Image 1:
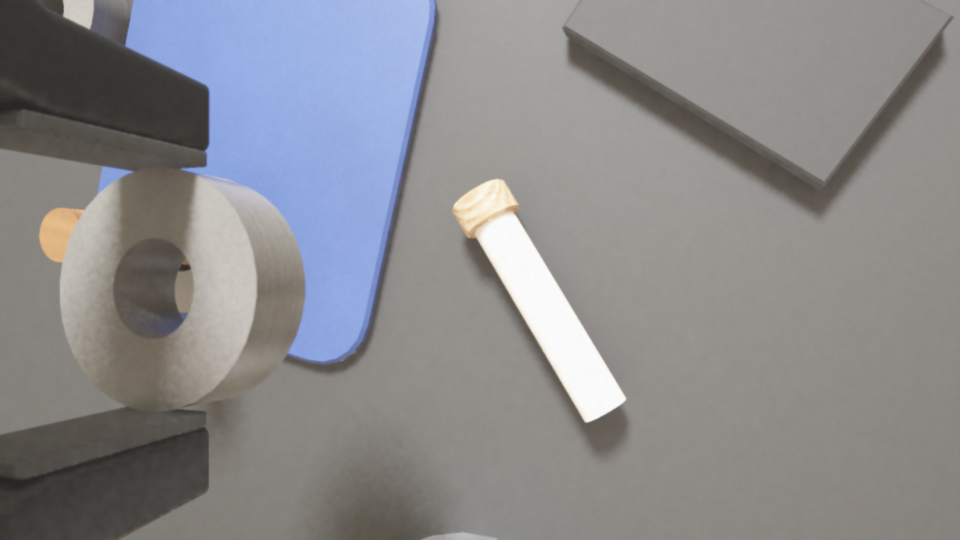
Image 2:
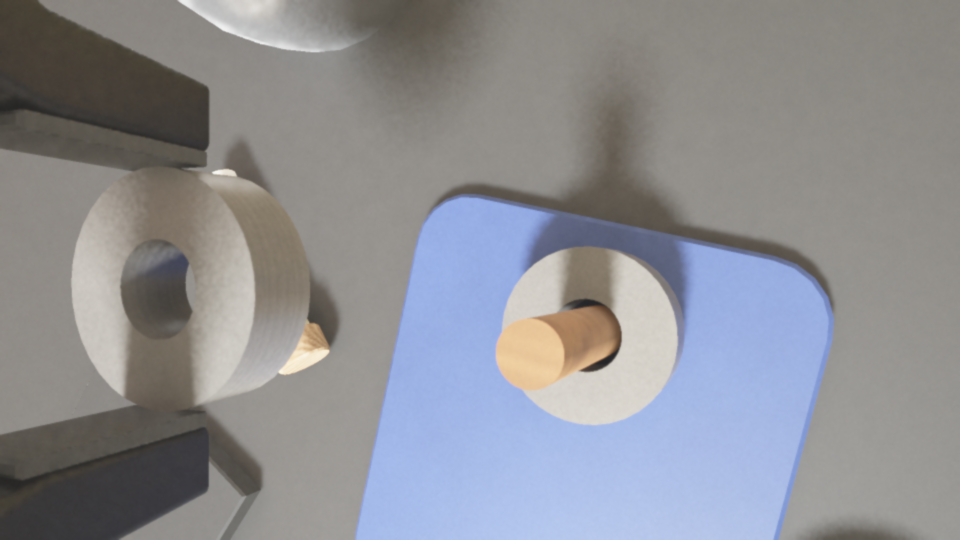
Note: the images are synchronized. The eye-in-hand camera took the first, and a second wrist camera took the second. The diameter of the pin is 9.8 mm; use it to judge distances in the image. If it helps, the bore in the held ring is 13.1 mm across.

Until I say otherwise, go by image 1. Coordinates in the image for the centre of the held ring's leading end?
(211,289)

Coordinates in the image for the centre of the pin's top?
(60,234)

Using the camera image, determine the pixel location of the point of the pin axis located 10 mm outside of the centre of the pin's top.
(7,231)

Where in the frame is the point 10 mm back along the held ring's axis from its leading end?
(160,288)

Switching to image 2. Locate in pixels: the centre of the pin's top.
(529,354)

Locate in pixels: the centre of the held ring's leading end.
(220,285)

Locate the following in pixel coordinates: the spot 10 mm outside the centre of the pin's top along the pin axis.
(503,363)

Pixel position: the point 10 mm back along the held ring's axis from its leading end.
(164,289)

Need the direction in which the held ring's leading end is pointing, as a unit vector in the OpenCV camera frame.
[0.39, -0.03, 0.92]

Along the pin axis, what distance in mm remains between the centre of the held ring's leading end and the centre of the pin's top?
12.4 mm

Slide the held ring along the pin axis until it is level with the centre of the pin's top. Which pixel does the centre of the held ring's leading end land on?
(276,284)

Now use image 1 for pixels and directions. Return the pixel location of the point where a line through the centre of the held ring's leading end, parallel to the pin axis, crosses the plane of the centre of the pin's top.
(262,287)

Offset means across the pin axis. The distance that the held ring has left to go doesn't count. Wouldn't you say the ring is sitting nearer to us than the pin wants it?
Yes

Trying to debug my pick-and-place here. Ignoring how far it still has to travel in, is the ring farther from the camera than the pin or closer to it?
Closer

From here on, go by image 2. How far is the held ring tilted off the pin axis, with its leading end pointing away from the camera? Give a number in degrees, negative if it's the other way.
0.4

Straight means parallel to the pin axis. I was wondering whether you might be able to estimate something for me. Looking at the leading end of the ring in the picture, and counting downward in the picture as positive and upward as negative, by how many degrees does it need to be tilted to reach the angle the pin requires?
+2.1°

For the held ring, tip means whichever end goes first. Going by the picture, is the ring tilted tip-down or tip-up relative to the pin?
tip-up
